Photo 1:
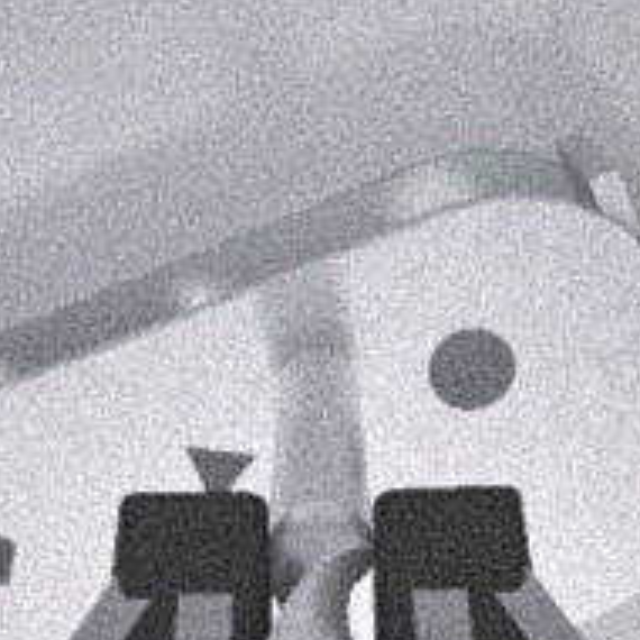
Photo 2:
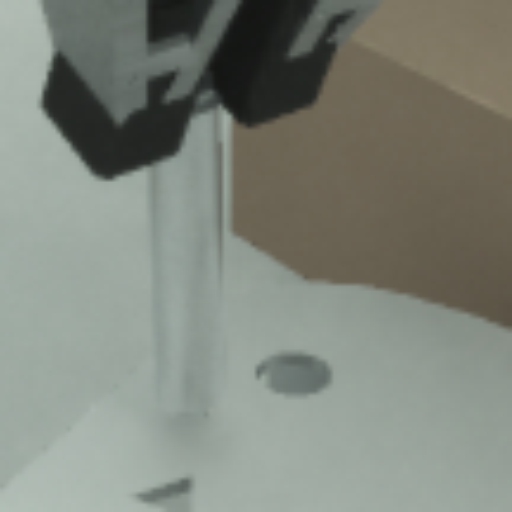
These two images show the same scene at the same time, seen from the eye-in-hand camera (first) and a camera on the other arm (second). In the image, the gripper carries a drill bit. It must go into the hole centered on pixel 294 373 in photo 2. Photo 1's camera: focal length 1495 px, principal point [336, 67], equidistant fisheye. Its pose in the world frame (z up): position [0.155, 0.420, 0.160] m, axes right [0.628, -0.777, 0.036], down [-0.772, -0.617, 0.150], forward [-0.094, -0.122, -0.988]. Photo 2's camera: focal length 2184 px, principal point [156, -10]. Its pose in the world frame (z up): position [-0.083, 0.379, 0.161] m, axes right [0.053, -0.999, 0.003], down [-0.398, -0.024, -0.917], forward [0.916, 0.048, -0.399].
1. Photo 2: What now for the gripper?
Move the drill bit 11 mm right and 10 mm away from the camera. Then push it straight in.
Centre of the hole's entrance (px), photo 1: [471, 369]
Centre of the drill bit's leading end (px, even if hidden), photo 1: [318, 385]
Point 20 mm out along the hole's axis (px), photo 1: [500, 449]
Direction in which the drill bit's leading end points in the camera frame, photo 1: [-0.02, -0.12, 0.99]
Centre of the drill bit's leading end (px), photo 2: [190, 401]
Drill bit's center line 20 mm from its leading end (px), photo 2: [186, 240]
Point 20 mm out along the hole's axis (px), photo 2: [299, 219]
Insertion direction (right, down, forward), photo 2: [0.00, 0.92, 0.40]
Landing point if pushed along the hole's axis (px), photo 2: [189, 420]
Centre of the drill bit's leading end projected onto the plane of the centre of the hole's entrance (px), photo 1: [317, 376]
